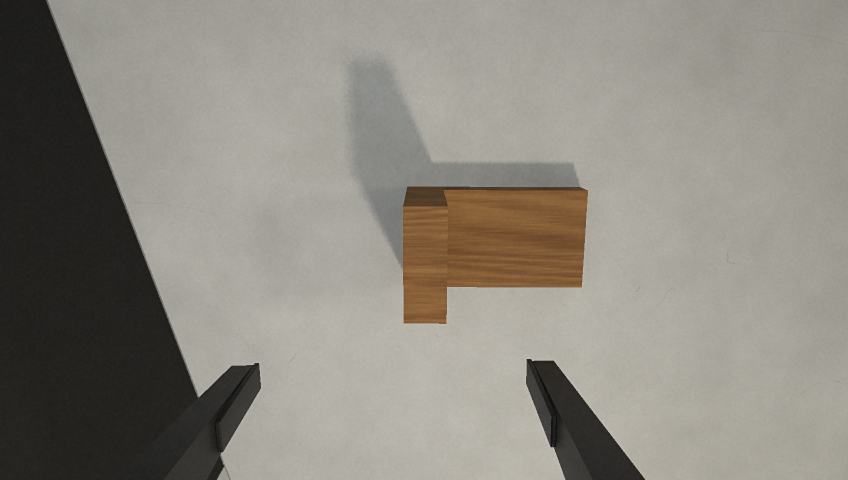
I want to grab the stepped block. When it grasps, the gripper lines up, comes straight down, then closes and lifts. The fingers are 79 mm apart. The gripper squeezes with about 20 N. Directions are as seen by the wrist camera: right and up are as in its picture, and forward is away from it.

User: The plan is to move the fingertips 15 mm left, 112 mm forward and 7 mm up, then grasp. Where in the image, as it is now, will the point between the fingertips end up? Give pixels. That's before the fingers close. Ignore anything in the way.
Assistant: (374, 305)

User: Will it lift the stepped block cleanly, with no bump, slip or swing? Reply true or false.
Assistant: false
